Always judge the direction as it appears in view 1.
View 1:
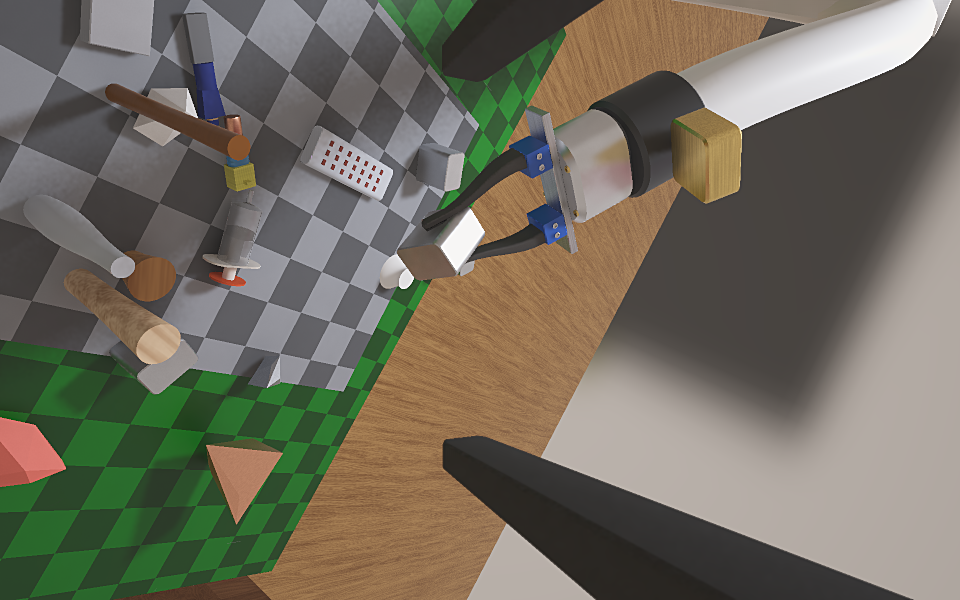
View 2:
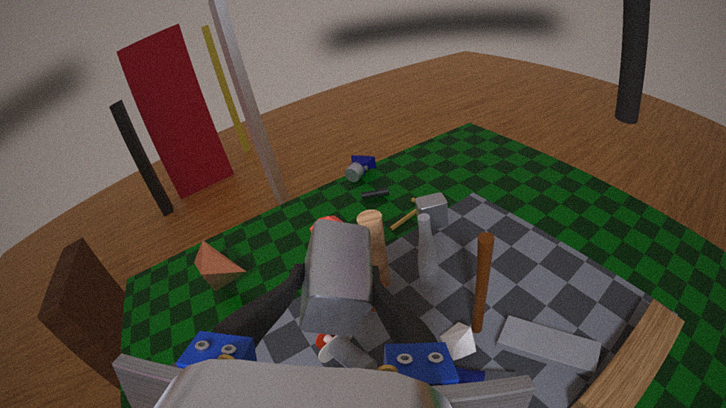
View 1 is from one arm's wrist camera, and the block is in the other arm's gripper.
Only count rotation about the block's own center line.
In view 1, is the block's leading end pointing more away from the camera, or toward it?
toward
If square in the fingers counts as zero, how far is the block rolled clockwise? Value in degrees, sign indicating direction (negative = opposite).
-14
